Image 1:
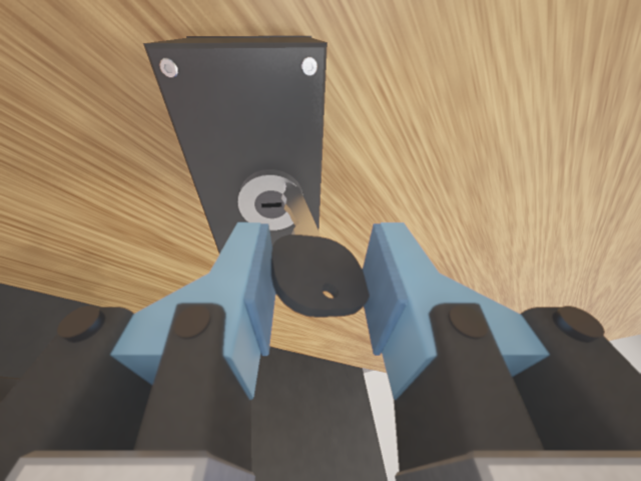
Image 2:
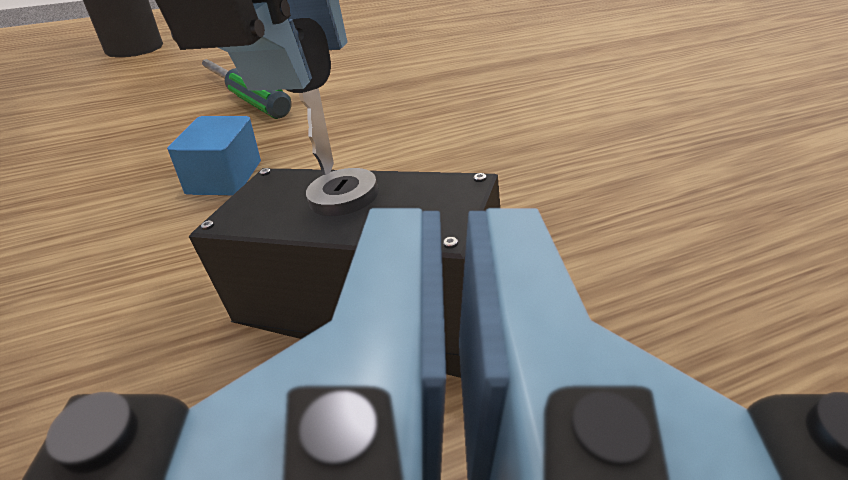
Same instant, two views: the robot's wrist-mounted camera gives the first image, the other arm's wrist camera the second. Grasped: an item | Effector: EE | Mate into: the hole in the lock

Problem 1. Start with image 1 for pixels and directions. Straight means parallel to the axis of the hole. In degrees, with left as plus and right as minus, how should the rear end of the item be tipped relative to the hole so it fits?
+8°
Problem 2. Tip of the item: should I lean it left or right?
Right.
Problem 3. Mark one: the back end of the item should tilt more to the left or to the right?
left
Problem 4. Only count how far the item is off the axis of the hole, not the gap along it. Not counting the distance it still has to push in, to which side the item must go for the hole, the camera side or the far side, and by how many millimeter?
To the far side, 10.0 mm.
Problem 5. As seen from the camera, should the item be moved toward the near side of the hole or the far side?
far
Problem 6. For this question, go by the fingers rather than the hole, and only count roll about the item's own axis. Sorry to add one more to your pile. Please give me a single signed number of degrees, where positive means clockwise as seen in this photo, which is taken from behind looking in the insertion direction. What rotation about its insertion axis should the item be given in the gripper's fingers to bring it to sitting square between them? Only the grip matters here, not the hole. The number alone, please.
-18
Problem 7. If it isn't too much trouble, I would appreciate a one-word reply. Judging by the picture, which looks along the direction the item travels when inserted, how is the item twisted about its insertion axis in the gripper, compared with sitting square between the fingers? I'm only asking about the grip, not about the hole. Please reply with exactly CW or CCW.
CW
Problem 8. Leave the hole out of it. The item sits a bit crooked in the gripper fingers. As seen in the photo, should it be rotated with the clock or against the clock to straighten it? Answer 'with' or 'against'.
against
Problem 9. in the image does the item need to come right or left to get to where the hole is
left
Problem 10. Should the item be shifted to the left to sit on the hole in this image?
Yes
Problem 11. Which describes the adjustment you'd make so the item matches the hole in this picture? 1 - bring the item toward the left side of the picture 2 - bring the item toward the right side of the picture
1
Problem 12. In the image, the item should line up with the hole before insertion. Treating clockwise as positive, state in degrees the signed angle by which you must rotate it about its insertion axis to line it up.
-18°
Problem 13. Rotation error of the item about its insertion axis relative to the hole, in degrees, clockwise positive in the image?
+18
